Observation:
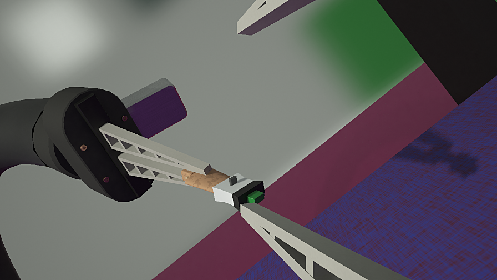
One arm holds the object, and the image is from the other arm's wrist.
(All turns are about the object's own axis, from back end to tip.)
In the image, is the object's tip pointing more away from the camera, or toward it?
toward

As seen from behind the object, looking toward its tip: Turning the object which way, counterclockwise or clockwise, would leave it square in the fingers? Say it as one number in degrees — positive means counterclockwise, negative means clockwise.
-16

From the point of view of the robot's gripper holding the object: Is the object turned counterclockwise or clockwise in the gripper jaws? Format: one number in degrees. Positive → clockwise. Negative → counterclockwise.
-16

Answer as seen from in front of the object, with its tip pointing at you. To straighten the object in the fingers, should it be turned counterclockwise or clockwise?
counterclockwise
